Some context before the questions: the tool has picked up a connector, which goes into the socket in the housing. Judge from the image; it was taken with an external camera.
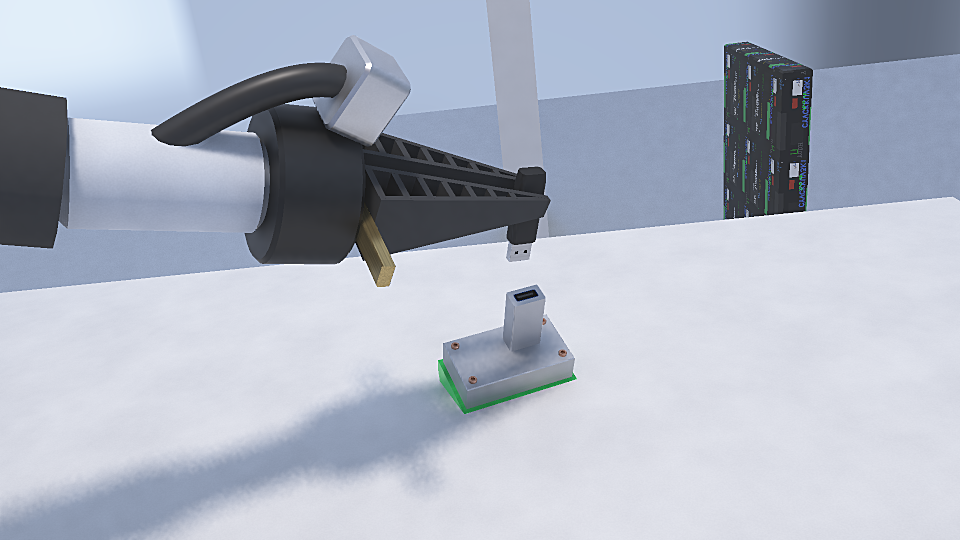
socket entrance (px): [526, 295]
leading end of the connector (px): [517, 258]
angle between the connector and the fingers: 81 deg
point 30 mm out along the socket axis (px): [530, 255]
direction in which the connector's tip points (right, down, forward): [-0.11, 0.84, 0.54]
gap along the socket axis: 0.0280 m
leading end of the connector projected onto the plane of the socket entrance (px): [514, 296]
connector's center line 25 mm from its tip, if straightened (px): [520, 222]

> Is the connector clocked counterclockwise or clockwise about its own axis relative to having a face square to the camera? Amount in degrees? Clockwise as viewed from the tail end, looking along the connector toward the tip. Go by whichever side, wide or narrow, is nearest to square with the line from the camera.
30 deg counterclockwise

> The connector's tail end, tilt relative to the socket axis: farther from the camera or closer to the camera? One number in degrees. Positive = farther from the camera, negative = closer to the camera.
10

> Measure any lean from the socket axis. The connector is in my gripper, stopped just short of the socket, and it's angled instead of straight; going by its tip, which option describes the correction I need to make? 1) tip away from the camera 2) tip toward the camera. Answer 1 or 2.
1
